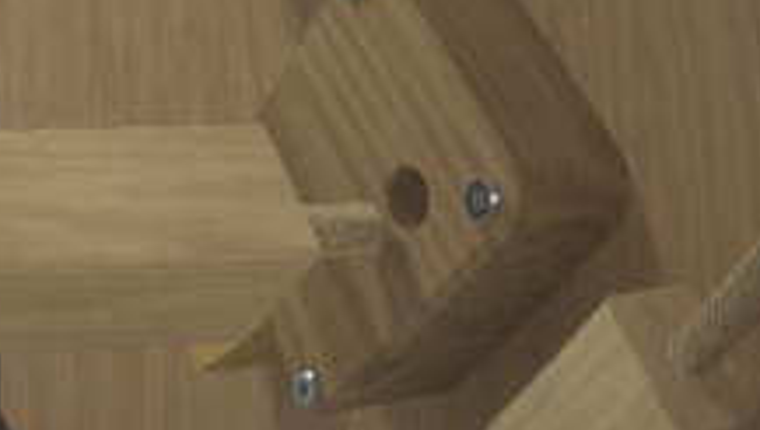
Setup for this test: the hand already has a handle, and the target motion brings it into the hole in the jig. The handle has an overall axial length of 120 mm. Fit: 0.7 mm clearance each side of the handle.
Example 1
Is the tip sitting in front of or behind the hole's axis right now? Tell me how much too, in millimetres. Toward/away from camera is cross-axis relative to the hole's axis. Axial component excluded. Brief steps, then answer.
Tip at (366, 228), hole at (405, 200)
Gap along the axis ≈ 3.8 mm
Pushed straight in, it lands at (384, 227)
Its miss has a component of 21.1 px away from the viewer
Scale that way ≈ 4.31 px/mm
Offset = 21.1 / 4.31 = 4.9 mm
Answer: Behind, 4.9 mm
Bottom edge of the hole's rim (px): (405, 232)
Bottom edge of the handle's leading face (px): (367, 254)
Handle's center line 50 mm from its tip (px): (82, 241)
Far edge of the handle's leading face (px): (350, 228)
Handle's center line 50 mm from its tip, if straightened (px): (81, 240)
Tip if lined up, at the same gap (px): (387, 201)
